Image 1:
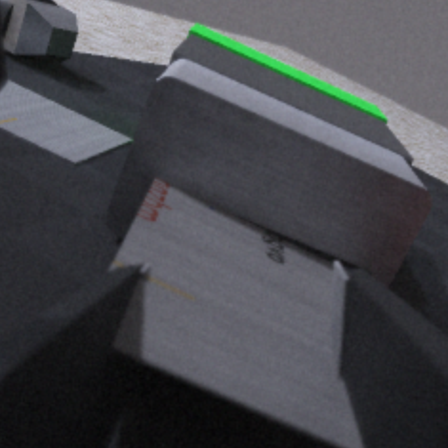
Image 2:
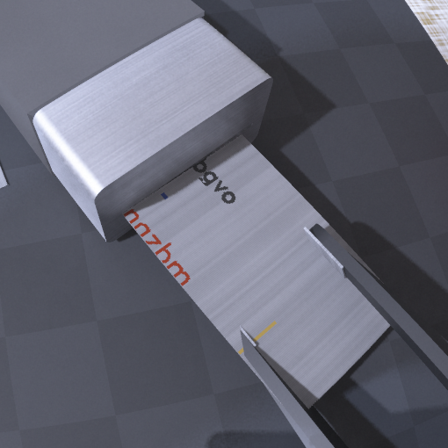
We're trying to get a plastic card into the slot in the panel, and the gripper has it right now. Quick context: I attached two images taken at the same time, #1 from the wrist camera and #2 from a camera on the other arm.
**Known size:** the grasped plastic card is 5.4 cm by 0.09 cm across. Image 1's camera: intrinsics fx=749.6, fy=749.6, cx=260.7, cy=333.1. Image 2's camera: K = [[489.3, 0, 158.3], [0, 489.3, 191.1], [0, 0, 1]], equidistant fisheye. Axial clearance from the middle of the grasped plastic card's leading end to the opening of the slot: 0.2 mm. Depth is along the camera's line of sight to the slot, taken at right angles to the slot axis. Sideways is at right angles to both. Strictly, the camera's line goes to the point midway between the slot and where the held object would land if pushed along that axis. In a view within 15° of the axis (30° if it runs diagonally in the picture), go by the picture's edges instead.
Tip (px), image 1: (255, 227)
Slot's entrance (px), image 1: (273, 234)
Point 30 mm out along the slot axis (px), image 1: (275, 278)
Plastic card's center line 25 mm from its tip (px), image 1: (254, 262)
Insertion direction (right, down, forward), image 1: [0.00, -0.44, 0.90]
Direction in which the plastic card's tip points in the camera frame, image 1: [0.00, -0.44, 0.90]
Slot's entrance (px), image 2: (196, 163)
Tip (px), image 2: (185, 171)
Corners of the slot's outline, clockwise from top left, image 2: (134, 205), (251, 123), (250, 126), (134, 207)
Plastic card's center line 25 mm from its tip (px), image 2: (232, 224)
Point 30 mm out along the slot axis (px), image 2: (253, 225)
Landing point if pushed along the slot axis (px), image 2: (185, 171)
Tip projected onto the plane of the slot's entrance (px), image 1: (255, 226)
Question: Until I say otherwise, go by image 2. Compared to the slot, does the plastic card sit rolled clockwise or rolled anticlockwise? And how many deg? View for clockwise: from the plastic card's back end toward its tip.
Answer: 4° clockwise
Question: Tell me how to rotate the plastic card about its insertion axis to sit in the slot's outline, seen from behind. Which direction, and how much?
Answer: Counterclockwise, 4 degrees
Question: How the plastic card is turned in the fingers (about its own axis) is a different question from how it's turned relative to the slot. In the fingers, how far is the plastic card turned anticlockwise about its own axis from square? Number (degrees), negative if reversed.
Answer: -25
